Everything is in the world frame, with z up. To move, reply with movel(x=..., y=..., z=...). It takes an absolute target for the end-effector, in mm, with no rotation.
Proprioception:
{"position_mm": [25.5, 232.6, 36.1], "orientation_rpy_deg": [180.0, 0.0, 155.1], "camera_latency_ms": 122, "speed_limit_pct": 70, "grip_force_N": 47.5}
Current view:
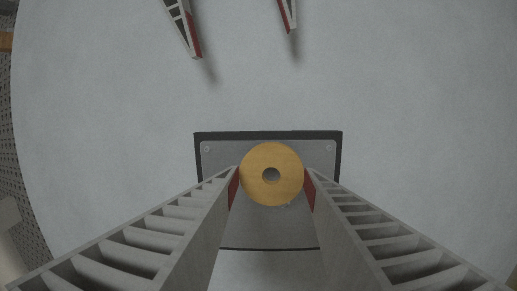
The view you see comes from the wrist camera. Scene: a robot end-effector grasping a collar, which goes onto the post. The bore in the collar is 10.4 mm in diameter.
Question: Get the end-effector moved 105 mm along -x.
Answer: movel(x=-79.5, y=232.6, z=36.1)
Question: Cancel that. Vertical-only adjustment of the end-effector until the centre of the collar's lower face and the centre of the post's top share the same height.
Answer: movel(x=25.5, y=232.6, z=29.0)
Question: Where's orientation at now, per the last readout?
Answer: [180.0, 0.0, 155.1]
